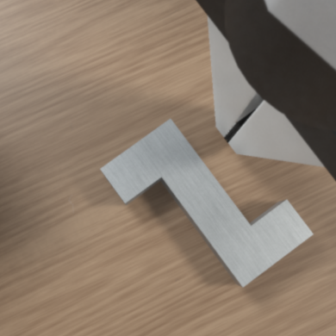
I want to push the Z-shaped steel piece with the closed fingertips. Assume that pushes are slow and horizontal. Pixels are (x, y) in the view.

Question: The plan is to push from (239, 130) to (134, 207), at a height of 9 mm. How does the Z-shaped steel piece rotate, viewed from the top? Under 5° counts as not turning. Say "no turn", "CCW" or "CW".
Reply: CCW
